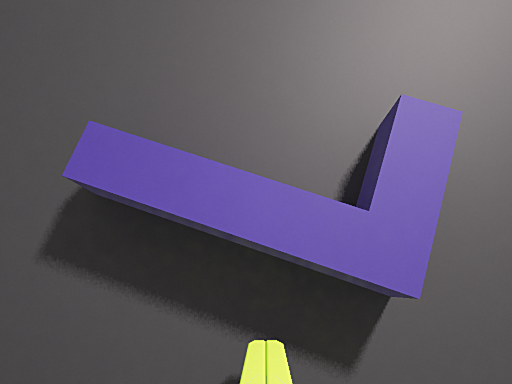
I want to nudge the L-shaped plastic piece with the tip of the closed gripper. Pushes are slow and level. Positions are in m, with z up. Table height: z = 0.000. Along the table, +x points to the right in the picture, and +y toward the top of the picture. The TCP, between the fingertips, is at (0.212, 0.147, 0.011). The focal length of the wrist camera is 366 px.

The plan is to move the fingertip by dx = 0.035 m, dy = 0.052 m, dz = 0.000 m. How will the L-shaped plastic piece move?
It slides, and turns counterclockwise by about 25° (seen from above).

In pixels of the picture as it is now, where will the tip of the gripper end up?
(366, 186)

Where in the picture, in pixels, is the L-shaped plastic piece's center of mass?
(287, 200)
